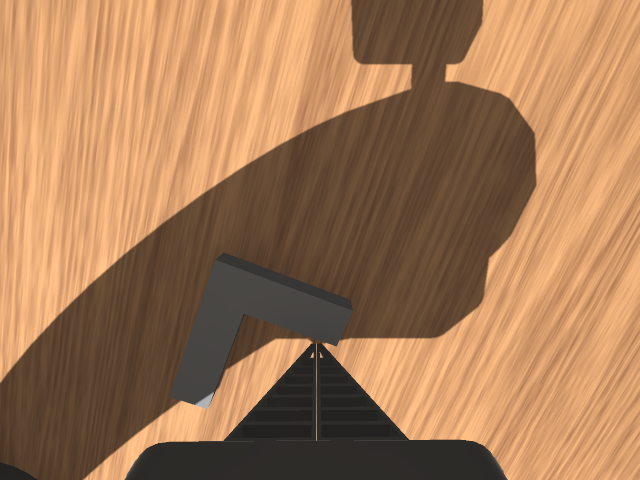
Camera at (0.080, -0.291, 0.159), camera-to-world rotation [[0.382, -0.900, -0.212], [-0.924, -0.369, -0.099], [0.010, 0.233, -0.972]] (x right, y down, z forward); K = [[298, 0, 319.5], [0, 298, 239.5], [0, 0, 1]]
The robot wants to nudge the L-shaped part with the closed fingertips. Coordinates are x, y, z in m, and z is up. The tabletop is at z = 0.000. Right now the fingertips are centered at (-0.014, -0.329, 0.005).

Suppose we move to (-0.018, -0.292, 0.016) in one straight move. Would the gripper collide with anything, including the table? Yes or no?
No

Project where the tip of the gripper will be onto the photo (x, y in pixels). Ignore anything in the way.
(250, 342)
